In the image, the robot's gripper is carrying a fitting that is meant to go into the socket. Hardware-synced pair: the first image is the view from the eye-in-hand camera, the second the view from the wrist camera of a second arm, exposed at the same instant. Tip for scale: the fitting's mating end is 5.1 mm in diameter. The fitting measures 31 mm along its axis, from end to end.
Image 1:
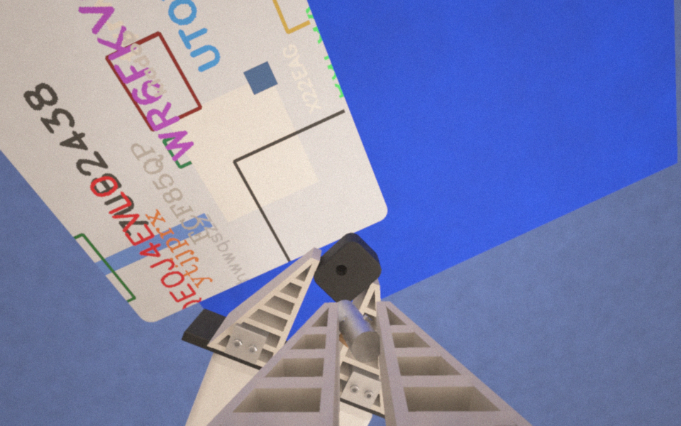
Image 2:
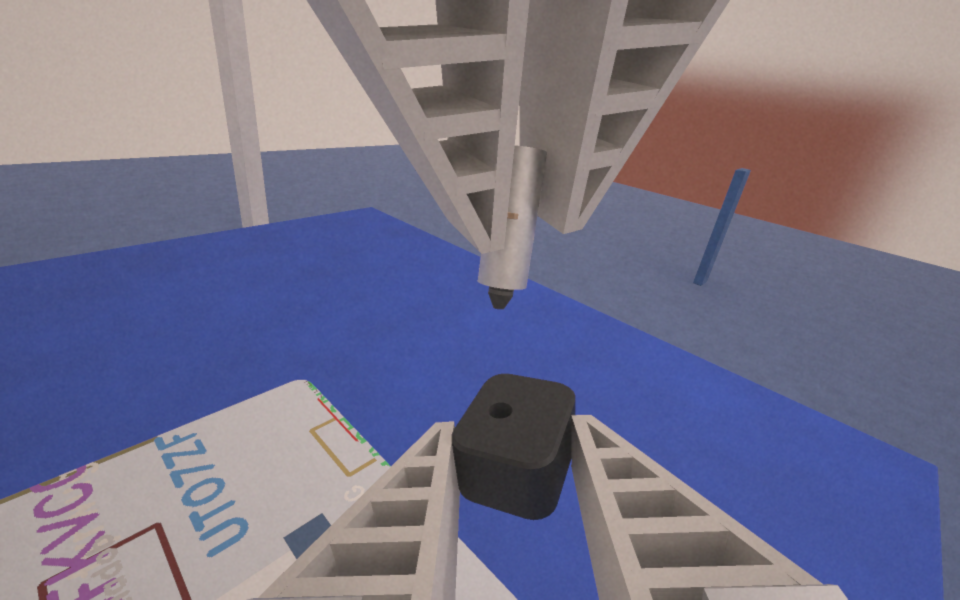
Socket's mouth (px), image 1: (341, 270)
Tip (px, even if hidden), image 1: (340, 307)
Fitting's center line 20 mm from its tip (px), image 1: (356, 330)
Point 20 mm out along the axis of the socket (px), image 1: (340, 289)
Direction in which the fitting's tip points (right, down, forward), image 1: [-0.24, -0.08, 0.97]
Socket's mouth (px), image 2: (500, 410)
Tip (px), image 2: (498, 308)
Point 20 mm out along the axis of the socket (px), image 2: (494, 338)
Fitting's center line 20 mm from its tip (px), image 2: (512, 209)
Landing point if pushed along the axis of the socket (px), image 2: (507, 418)
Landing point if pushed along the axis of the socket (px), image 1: (341, 276)
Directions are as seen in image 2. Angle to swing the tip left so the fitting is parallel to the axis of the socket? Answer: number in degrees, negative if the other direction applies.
-12
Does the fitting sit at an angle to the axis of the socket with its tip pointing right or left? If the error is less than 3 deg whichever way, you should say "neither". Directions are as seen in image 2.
Left
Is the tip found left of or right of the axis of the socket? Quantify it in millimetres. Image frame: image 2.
1.4 mm right
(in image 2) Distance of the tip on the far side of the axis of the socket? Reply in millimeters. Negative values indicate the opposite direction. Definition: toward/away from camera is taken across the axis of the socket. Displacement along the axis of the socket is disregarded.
-3.1
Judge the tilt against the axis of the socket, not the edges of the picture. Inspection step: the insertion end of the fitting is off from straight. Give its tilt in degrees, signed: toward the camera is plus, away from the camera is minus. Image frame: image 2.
13°
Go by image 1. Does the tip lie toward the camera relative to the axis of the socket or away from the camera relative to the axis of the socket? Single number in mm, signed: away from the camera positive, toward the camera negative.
3.4
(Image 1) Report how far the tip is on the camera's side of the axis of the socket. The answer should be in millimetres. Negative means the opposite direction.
-3.4
